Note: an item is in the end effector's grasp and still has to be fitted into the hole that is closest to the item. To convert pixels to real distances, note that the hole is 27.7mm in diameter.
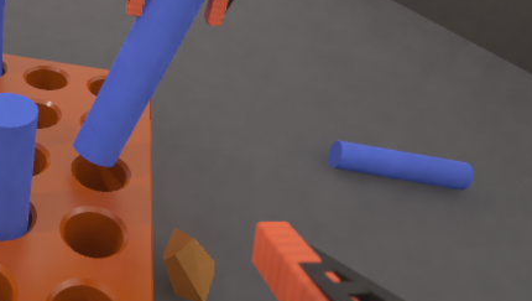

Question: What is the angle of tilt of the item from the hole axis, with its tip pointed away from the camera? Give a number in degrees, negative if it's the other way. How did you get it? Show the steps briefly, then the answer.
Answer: If it were straight, the item would be seen about 52° from end-on
It's seen about 68° from end-on
Its back end leans 68 - 52 = 16° away from the camera, so its tip points toward the camera
So: -16
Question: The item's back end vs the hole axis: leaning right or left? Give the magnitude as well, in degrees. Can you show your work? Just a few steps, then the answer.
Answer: Tip at (94, 153)
50 mm back along its center line: (138, 67)
If it were straight, that would be at (109, 68)
The difference has a component of 29.4 px right
At about 2.14 px/mm, that's 29.4 / 2.14 = 13.7 mm
Its back end leans asin(13.7 / 50) = 16° that way, so its tip points left
So: right, 16°
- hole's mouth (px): (100, 170)
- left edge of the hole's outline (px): (74, 165)
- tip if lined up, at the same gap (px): (103, 157)
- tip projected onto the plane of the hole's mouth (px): (91, 166)
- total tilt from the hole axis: 22°
